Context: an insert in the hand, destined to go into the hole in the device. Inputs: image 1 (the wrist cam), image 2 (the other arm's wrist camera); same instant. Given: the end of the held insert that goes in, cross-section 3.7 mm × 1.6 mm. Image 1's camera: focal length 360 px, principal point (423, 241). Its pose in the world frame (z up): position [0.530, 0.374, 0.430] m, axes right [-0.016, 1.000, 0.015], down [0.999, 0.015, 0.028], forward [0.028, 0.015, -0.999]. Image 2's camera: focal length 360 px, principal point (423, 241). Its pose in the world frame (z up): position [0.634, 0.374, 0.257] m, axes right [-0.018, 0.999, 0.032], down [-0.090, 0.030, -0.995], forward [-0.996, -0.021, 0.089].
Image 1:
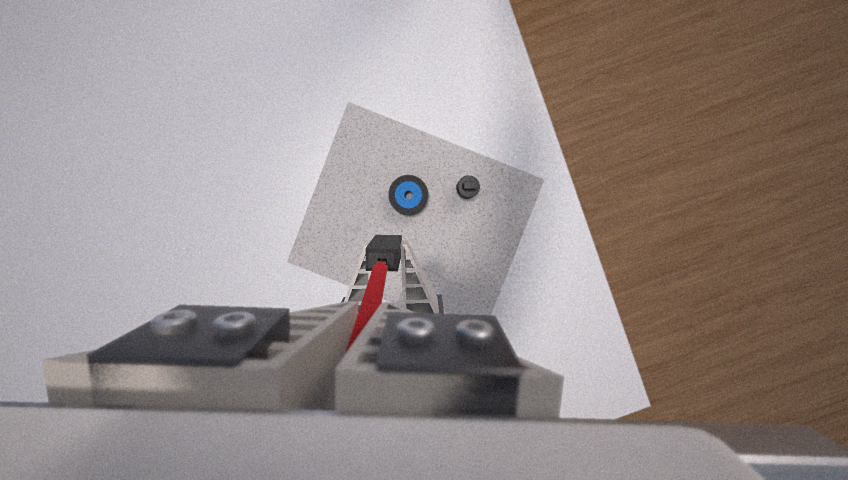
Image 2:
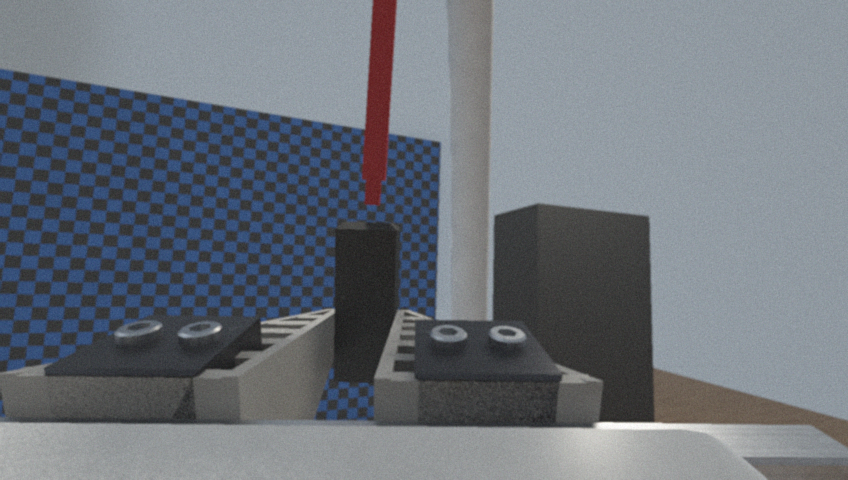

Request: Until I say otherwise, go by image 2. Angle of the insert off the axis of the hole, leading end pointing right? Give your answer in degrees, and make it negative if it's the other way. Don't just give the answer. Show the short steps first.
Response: Leading end at (372, 204)
30 mm back along its center line: (379, 83)
If it were straight, that would be at (374, 83)
The difference has a component of 5.2 px right
At about 4.09 px/mm, that's 5.2 / 4.09 = 1.3 mm
Its back end leans asin(1.3 / 30) = 2° that way, so its leading end points left
So: -2
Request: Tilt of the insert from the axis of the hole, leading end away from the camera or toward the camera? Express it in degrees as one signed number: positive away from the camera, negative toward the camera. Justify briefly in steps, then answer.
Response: Leading end at (372, 204)
30 mm back along its center line: (379, 83)
If it were straight, that would be at (374, 83)
The difference has a component of 0.5 px toward the camera
At about 1.49 px/mm, that's 0.5 / 1.49 = 0.3 mm
Its back end leans asin(0.3 / 30) = 1° that way, so its leading end points away from the camera
So: 1
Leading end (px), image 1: (381, 263)
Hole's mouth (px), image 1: (382, 260)
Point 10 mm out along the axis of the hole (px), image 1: (380, 266)
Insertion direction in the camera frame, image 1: [-0.01, -0.18, 0.98]
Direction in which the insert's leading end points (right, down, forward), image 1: [-0.06, -0.19, 0.98]
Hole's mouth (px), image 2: (371, 222)
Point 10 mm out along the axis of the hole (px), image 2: (372, 182)
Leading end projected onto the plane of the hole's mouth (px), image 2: (371, 222)
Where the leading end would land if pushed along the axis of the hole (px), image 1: (382, 260)
